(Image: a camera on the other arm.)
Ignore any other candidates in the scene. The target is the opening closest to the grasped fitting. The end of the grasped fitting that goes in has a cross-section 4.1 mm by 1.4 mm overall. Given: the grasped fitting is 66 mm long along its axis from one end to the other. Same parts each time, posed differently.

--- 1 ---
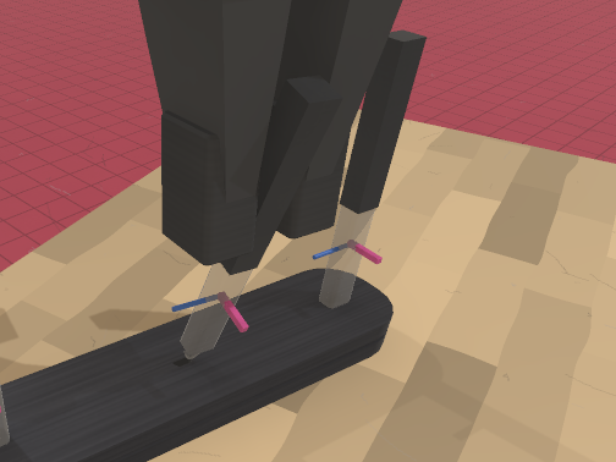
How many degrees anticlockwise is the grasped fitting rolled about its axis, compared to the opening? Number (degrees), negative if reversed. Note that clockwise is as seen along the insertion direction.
-3

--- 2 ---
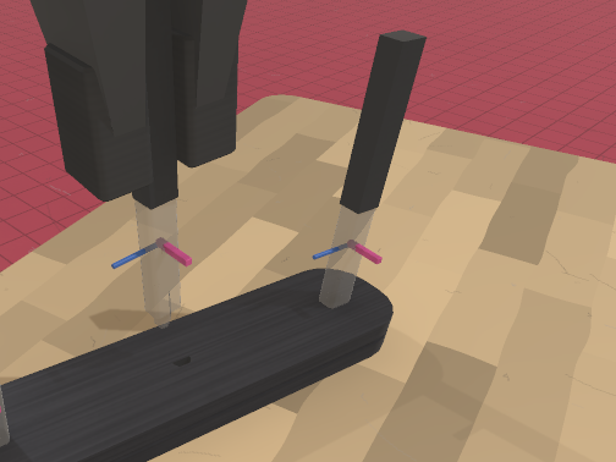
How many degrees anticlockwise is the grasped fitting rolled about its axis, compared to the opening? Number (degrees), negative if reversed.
5
